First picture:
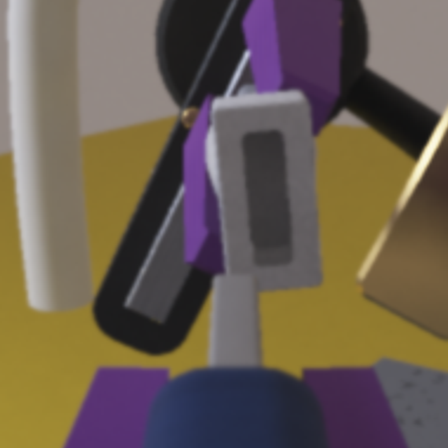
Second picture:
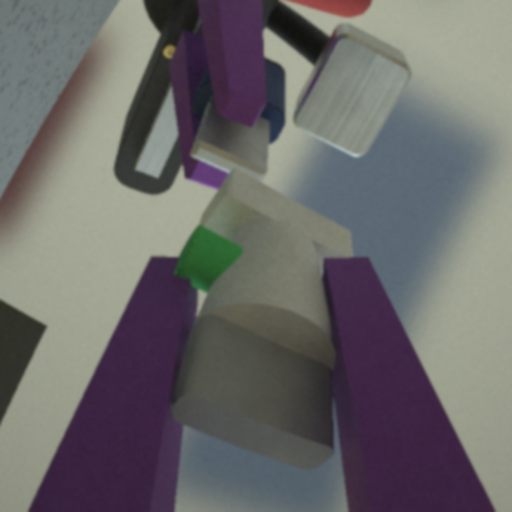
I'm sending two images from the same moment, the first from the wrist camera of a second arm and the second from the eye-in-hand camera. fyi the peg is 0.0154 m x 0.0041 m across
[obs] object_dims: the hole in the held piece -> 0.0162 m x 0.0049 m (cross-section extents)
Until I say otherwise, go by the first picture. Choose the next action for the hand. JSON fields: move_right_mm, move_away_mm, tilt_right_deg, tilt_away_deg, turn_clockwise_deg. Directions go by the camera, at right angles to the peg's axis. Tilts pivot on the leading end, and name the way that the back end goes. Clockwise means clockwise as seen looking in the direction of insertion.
{"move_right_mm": -4.2, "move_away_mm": 8.7, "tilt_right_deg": 0, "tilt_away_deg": -3, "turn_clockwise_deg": -5}
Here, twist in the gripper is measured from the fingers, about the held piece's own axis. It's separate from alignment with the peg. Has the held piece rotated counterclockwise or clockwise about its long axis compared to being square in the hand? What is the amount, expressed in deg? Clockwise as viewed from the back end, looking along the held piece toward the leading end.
Clockwise, 30 degrees
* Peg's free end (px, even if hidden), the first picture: [235, 343]
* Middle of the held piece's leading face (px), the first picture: [268, 199]
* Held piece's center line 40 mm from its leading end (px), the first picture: [259, 141]
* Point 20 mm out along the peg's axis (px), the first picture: [235, 270]
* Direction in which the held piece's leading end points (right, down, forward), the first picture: [0.00, 0.06, -1.00]
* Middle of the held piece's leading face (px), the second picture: [276, 224]
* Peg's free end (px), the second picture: [228, 165]
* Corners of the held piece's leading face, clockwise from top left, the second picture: [233, 165], [352, 230], [315, 275], [200, 215]
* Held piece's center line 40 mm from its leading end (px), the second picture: [254, 419]
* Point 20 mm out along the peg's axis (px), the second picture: [217, 221]
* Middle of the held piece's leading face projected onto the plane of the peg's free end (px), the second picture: [277, 168]
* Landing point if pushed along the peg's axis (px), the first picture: [275, 259]
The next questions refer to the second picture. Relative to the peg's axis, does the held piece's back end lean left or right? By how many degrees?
Left, 3 degrees
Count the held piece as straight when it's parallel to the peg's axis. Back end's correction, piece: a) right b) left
a
